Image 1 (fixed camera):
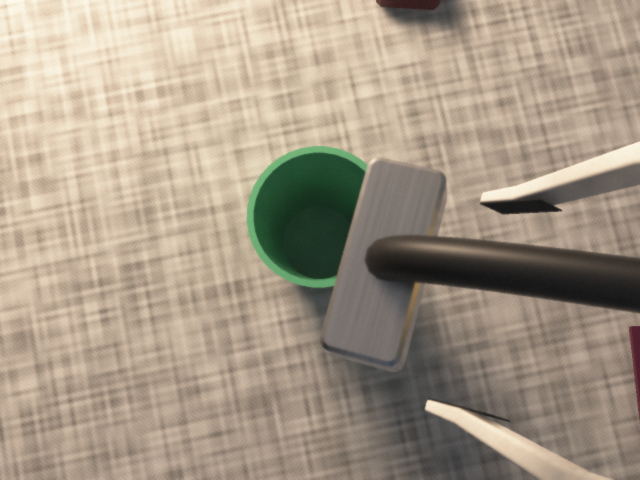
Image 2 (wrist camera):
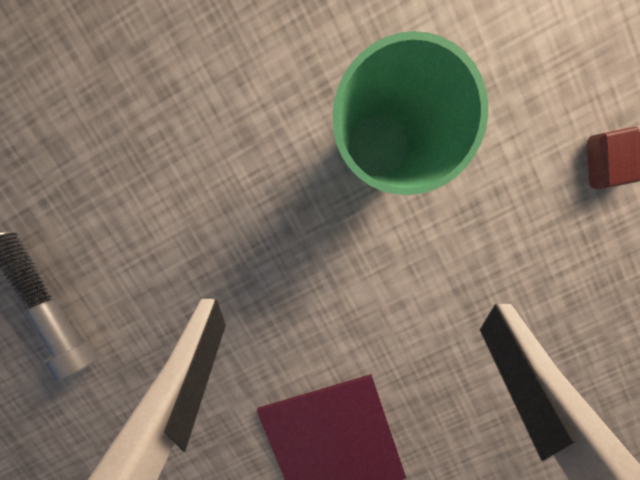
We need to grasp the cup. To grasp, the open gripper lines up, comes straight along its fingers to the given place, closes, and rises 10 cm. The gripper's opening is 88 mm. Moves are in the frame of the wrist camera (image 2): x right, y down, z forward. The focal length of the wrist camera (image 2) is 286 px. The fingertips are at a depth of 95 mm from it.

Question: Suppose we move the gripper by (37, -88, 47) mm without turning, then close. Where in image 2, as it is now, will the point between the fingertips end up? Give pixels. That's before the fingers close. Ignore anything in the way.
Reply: (417, 112)

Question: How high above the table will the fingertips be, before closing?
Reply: 80 mm

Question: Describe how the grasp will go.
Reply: It's held firmly, and lifts cleanly.

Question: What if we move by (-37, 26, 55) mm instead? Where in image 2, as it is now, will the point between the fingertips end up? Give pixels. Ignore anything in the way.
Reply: (270, 336)

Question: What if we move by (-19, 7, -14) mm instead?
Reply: (292, 351)

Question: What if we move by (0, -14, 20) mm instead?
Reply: (347, 266)

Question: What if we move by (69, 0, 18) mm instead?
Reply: (523, 303)
